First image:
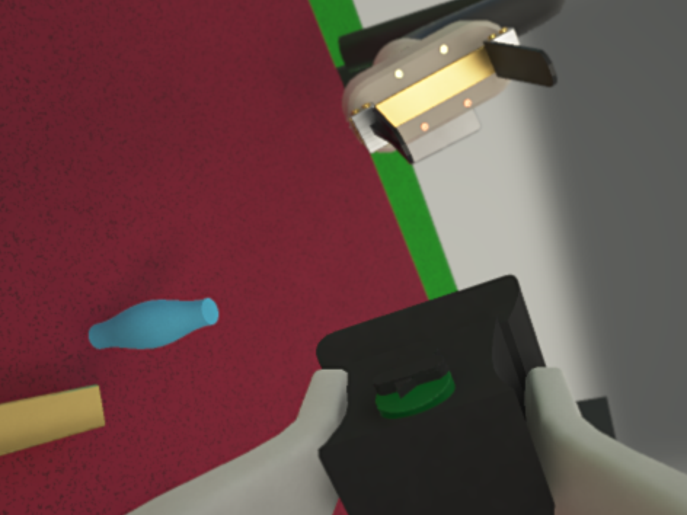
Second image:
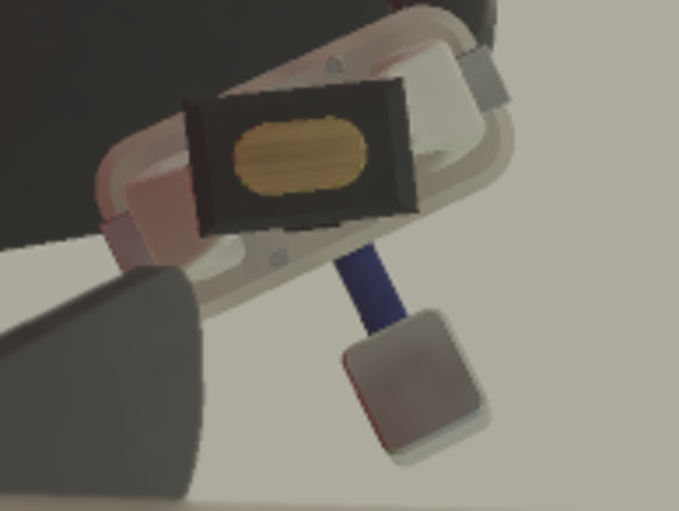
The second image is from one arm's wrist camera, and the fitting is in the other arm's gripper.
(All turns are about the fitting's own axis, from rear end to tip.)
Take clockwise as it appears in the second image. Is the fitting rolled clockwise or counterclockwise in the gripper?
Clockwise
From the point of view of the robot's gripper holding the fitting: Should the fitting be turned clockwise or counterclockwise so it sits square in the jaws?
Clockwise
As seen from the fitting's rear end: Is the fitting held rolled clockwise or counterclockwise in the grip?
Counterclockwise
